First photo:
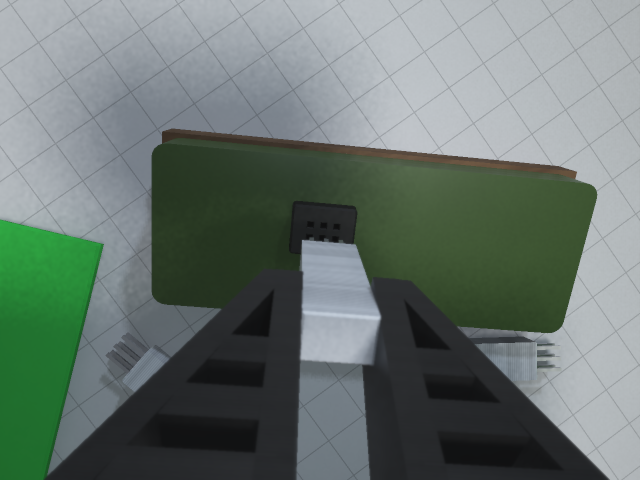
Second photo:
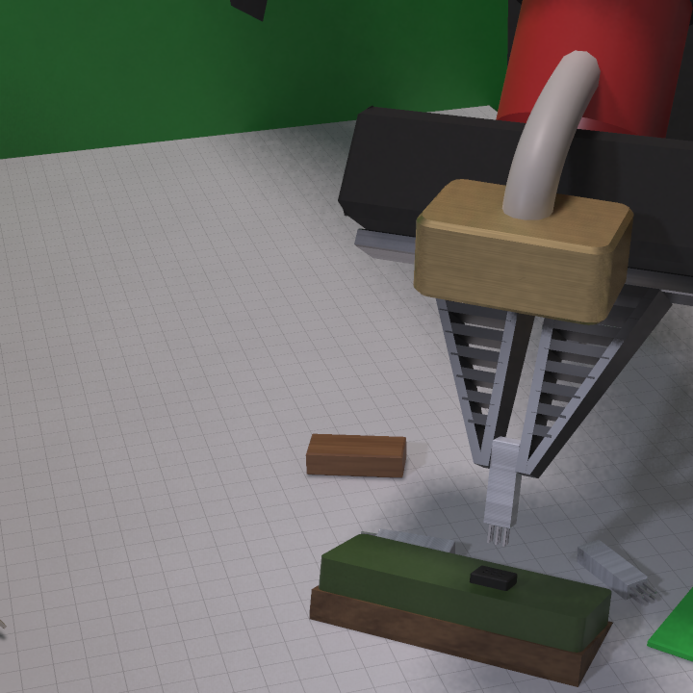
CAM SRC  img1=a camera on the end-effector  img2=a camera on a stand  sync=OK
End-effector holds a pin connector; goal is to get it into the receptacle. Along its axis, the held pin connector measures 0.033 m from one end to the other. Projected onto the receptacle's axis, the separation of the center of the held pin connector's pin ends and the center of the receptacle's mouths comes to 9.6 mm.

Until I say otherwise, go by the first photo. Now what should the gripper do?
It's lined up and straight, so slide it straight in.
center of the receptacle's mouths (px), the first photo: (323, 232)
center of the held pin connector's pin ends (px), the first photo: (325, 247)
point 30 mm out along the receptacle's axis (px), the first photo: (332, 294)
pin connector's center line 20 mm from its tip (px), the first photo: (331, 293)
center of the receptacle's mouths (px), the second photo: (494, 572)
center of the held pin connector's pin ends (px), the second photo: (497, 543)
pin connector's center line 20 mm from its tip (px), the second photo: (504, 481)
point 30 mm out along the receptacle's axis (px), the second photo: (504, 480)
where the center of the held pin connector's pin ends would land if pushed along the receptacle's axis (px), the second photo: (494, 572)
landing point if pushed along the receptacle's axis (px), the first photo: (322, 232)
